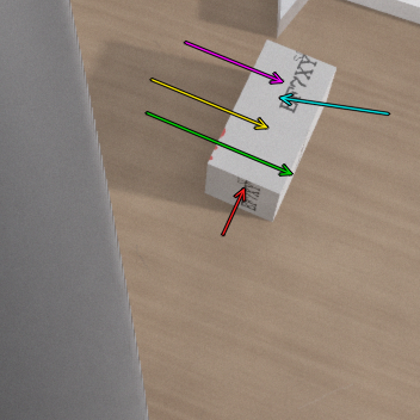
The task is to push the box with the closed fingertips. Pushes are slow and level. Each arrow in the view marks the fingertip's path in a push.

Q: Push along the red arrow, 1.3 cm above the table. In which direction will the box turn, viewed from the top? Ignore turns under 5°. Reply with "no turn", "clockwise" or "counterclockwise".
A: no turn
